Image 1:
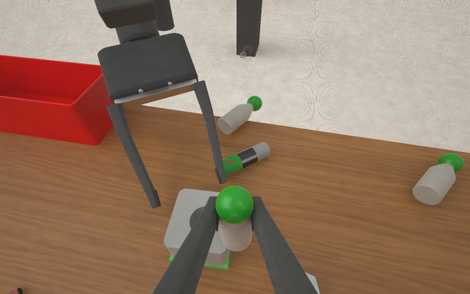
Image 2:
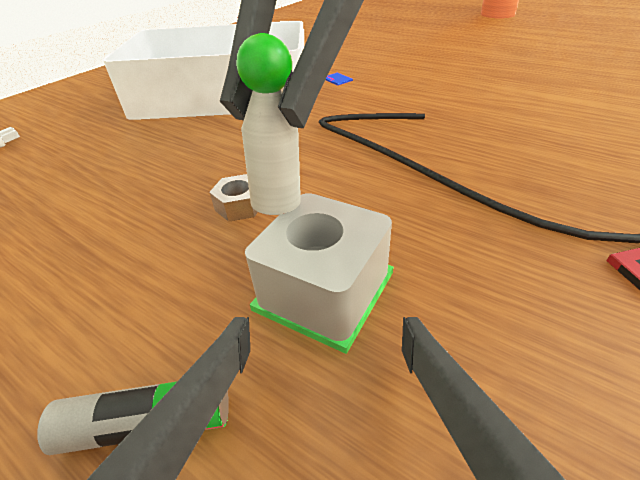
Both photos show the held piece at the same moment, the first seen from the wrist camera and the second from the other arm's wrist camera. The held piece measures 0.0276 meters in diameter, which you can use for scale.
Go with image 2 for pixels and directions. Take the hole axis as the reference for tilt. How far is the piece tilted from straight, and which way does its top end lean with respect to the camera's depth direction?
4.1 degrees, top end away from the camera
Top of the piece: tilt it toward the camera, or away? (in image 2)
Toward
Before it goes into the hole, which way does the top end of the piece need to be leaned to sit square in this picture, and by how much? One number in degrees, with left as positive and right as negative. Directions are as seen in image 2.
3.8°
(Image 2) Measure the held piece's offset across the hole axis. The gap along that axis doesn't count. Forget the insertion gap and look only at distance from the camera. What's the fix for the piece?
Move it toward the camera.
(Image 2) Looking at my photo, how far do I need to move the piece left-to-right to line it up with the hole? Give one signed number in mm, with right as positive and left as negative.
+18.6 mm
